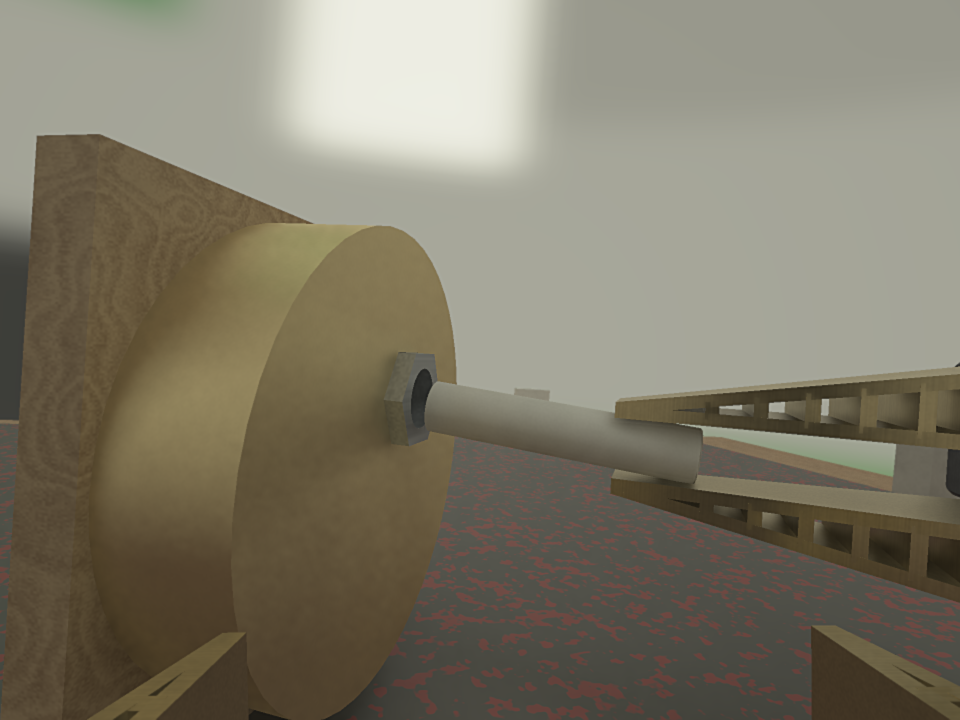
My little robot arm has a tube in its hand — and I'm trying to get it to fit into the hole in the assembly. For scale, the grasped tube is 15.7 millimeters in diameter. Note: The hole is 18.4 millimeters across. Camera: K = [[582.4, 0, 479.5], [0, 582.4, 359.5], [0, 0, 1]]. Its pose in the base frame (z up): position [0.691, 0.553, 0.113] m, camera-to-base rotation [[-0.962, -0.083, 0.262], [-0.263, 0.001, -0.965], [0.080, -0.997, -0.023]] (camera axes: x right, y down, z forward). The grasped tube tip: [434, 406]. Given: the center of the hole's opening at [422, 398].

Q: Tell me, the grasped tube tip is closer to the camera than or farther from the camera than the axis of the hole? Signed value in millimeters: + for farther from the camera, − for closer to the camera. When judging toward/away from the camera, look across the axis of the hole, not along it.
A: +3.4
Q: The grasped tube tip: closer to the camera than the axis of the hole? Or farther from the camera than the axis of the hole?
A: farther
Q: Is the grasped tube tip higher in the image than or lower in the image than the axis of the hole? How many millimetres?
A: lower, 2.0 mm
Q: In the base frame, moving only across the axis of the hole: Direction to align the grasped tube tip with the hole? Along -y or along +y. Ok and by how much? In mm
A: +y, 3.1 mm
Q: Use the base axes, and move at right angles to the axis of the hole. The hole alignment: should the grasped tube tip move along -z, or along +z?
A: +z
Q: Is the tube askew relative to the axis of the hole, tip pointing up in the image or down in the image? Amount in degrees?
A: up, 4.3°
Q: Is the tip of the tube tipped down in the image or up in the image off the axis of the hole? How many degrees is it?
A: up, 4.3°
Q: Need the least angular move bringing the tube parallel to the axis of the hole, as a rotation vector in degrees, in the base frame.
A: [0, 4, 0]
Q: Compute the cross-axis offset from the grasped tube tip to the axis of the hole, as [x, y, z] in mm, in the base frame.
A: [0.0, 3.1, 2.4]
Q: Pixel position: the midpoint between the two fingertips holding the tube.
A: [615, 443]
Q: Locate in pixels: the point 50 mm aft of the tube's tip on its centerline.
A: [595, 437]
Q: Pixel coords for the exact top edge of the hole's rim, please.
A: [425, 368]
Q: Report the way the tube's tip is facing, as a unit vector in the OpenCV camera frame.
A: [-0.95, -0.16, 0.27]
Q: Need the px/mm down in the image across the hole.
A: 3.3
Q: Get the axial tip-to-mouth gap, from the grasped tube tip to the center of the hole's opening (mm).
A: 3.0 mm
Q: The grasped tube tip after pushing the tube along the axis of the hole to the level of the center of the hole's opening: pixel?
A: [425, 405]
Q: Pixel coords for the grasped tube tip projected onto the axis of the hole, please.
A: [431, 399]
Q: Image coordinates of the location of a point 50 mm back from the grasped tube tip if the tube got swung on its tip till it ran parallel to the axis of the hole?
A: [597, 424]
